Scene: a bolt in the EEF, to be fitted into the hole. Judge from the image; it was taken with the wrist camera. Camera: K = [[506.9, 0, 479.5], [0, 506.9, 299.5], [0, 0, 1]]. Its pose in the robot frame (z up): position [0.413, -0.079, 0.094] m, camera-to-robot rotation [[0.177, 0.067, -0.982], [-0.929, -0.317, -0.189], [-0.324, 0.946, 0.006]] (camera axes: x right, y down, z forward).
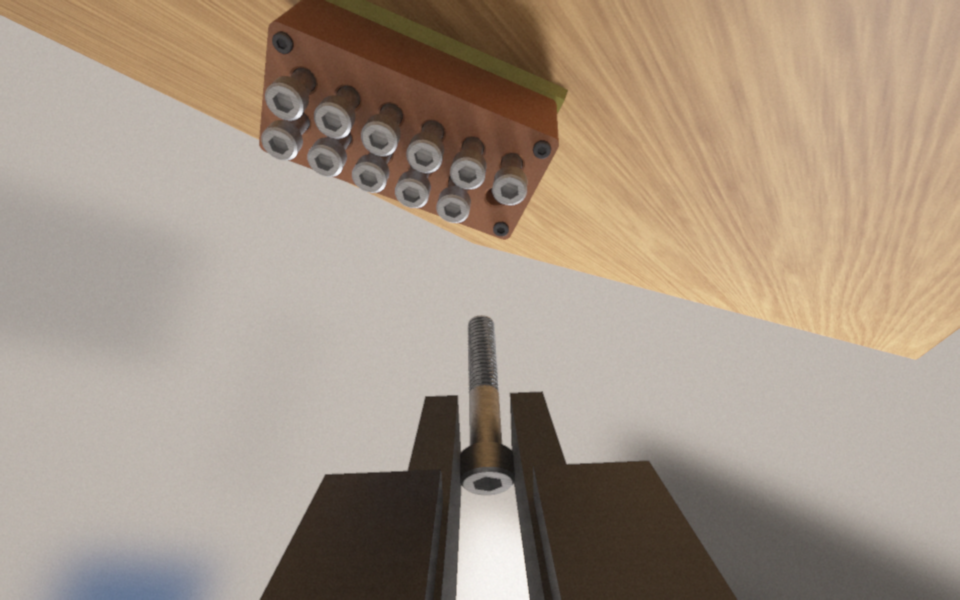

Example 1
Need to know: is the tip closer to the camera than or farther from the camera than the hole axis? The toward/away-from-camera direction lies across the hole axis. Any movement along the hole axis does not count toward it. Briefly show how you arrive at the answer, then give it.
Tip at (480,324), hole at (495,197)
Gap along the axis ≈ 75.7 mm
Pushed straight in, it lands at (496,187)
Its miss has a component of 9.7 px closer to the camera
Scale that way ≈ 2.17 px/mm
Offset = 9.7 / 2.17 = 4.5 mm
Answer: Closer

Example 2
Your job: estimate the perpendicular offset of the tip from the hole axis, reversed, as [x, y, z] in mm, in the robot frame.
[-2.9, -1.3, 3.2]

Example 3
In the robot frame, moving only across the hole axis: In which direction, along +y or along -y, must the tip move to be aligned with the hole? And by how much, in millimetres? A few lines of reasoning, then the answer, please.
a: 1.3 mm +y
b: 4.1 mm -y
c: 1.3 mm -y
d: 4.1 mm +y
Move right ≈ 0.0 mm, along [0.19, -0.96, -0.21]
Move farther from the camera ≈ 4.5 mm, along [-0.64, -0.29, 0.71]
y: 0.0 × -0.96 + 4.5 × -0.29 = -1.3 mm
Answer: c

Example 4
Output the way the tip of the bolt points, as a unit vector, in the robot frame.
[-0.77, 0.11, -0.64]

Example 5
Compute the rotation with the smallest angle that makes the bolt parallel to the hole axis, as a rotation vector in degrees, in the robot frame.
[-4, -2, 5]
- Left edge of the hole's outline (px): (485,196)
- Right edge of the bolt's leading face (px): (494,324)
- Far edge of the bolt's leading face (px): (479,333)
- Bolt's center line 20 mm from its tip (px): (483,378)
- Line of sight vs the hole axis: 32°
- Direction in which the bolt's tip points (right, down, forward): [-0.03, -0.69, 0.73]
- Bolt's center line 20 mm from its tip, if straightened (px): (474,378)
